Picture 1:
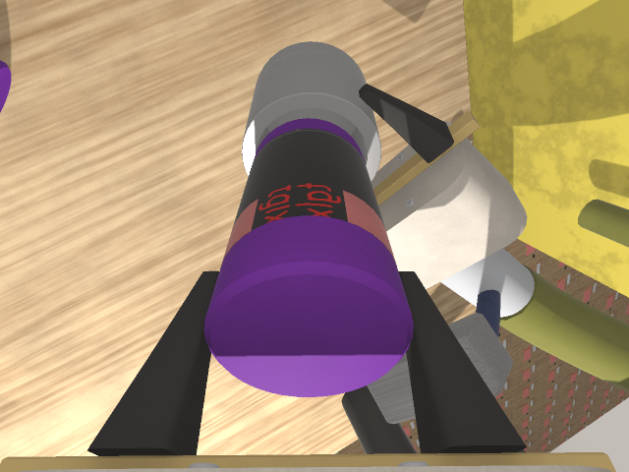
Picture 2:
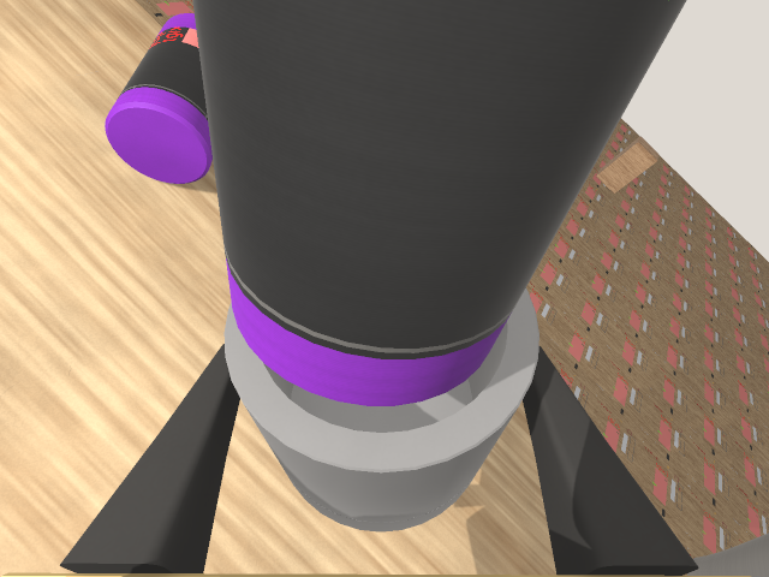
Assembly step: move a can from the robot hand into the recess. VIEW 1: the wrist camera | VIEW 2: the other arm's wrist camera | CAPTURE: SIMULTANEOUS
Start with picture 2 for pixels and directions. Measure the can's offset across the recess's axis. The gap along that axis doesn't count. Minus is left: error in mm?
-3 mm

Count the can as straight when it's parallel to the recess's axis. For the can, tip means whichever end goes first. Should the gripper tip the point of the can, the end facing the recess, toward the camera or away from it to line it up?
Away from it

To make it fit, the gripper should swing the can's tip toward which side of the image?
Right
